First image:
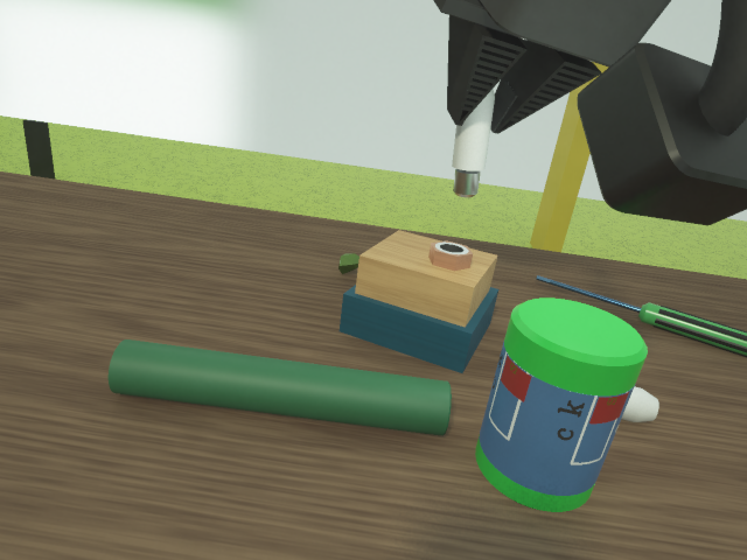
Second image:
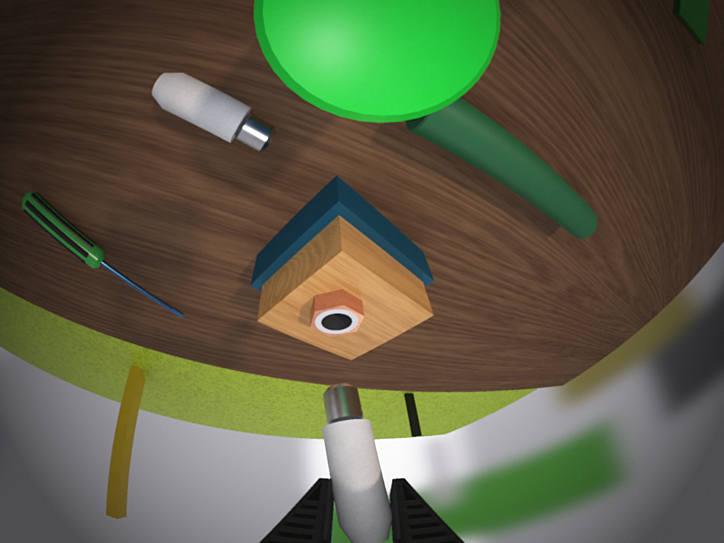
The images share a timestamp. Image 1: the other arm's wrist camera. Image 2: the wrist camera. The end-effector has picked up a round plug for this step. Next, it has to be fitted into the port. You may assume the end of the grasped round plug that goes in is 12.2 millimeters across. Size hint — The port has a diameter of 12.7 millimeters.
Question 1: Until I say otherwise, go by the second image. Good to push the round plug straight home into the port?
Not yet. Tilt the round plug's tail end 5° left, pivoting on its leading end. Move the round plug 0.6 mm right and 1.2 mm away from the camera. Then slide it straight in.
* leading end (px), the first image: (464, 195)
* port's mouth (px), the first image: (451, 248)
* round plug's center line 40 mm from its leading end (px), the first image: (475, 110)
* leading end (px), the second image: (339, 388)
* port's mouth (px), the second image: (336, 322)
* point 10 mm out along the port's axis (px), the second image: (338, 343)
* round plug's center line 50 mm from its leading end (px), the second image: (368, 531)
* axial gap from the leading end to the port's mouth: 28.7 mm
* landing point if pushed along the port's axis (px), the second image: (335, 320)
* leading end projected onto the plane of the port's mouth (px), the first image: (453, 249)

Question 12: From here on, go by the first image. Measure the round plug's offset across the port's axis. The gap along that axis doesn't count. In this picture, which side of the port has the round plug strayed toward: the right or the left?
It has strayed toward the right.

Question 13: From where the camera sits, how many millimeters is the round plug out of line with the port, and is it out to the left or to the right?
1.2 mm, to the right
